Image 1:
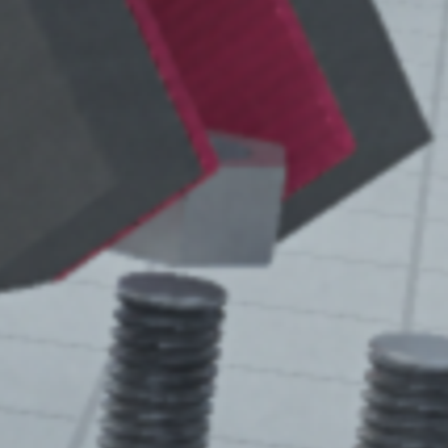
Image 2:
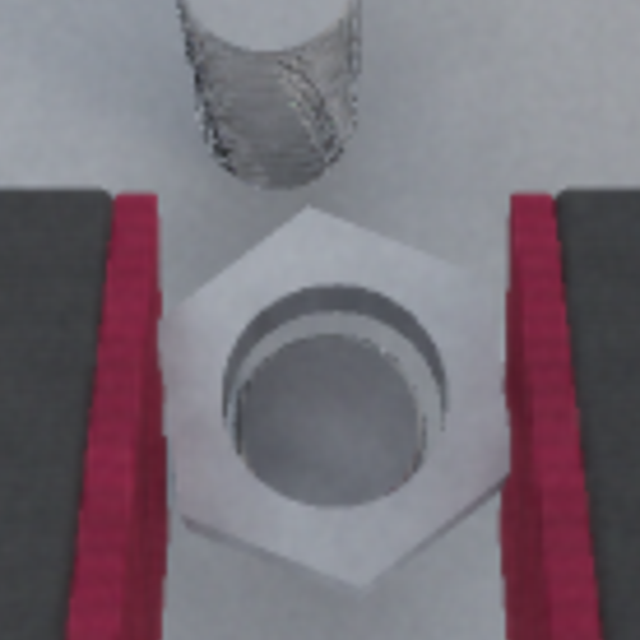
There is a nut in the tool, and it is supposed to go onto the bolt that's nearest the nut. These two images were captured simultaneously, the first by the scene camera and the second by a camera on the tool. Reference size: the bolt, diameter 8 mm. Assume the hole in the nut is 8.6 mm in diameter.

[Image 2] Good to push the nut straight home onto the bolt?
Yes. It's lined up and straight, so slide it straight on.
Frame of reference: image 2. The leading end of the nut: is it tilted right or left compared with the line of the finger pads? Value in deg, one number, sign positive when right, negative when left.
0
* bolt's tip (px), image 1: (173,284)
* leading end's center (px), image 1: (176,245)
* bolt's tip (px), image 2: (329,426)
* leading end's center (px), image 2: (334,418)
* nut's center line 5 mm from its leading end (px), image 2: (334,401)
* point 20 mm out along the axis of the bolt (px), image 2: (329,357)
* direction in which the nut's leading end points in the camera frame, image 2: [0.00, 0.13, 0.99]
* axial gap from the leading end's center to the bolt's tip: 2.7 mm
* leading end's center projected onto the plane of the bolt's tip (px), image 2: (334,426)
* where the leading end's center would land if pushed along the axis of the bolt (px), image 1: (171,284)
